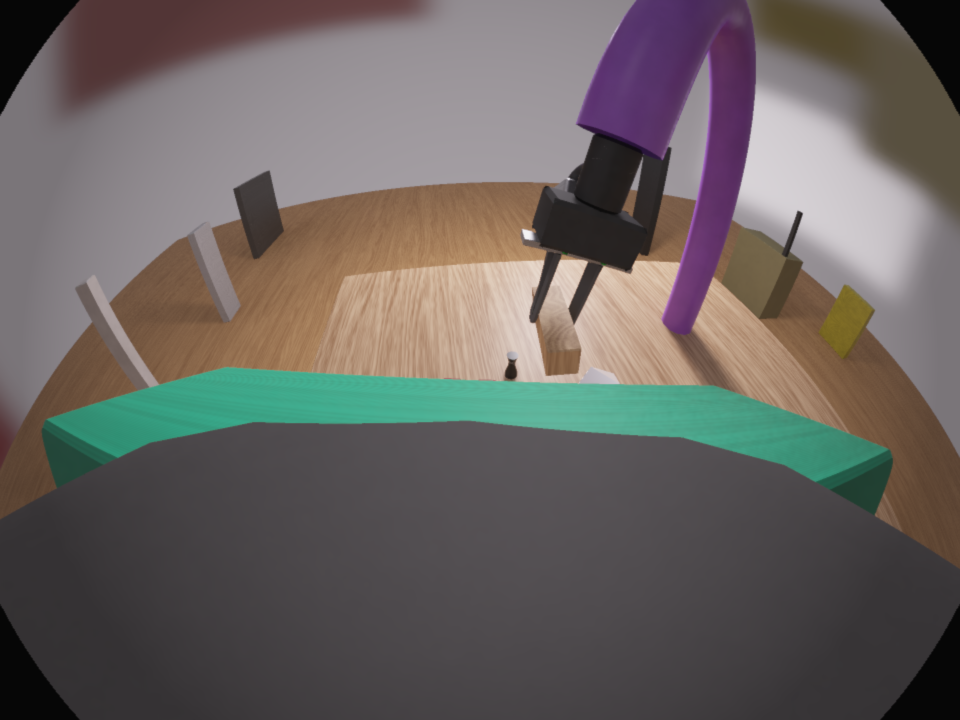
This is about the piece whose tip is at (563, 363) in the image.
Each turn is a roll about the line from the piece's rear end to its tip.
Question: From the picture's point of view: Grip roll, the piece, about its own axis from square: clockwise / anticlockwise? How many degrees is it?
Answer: 18° anticlockwise
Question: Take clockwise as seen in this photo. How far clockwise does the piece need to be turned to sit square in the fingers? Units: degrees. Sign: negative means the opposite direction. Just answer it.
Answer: +18
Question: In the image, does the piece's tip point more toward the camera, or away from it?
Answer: toward
